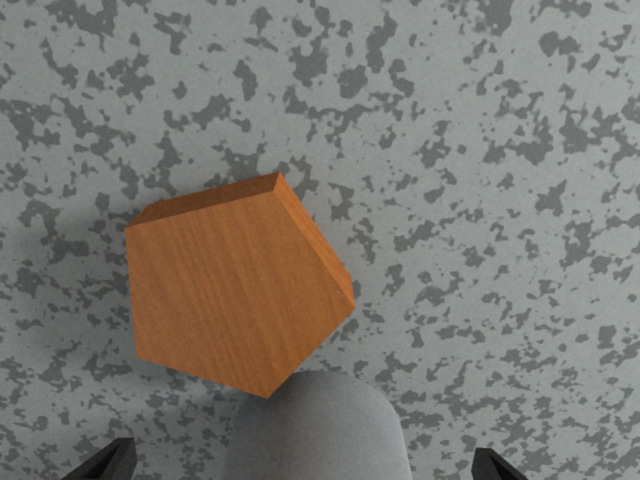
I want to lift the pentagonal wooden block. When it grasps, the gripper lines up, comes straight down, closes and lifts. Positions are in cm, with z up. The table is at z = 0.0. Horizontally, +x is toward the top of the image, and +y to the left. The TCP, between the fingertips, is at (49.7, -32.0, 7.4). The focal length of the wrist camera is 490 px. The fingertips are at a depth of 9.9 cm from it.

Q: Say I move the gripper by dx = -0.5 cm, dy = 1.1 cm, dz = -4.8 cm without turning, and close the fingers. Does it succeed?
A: No

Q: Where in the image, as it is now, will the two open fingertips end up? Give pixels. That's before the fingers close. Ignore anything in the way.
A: (157, 337) and (386, 345)

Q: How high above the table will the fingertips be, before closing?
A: 2.6 cm
